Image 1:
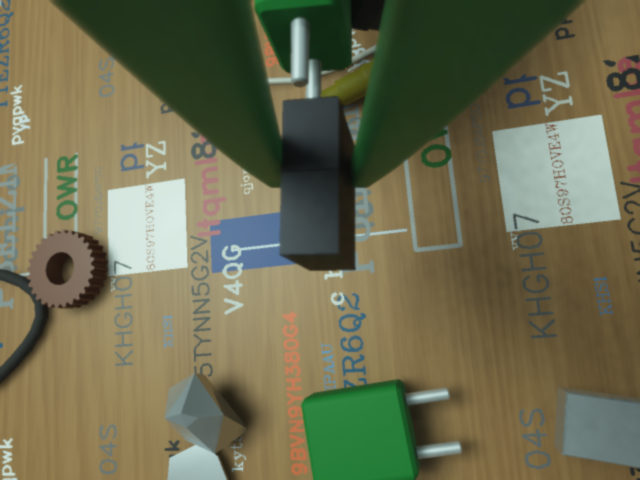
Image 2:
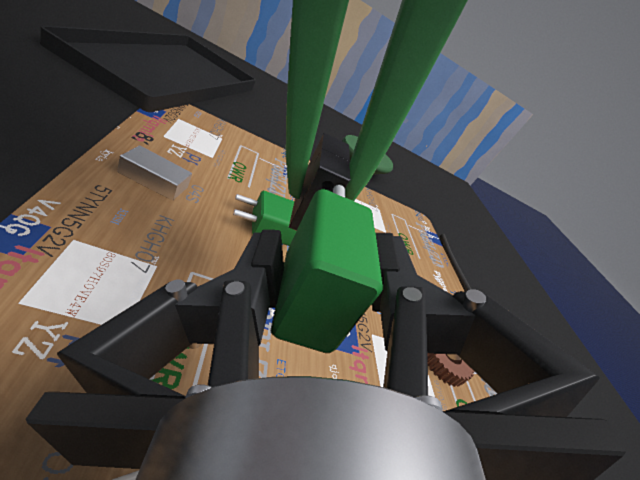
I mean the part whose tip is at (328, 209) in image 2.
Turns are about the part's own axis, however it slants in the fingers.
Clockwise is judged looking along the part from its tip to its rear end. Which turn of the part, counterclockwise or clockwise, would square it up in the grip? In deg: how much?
24 deg clockwise
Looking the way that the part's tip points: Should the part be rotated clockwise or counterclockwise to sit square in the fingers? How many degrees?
24 deg counterclockwise
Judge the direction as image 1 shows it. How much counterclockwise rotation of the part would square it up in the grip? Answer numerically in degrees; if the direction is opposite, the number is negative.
-24
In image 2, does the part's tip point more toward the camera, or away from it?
Away
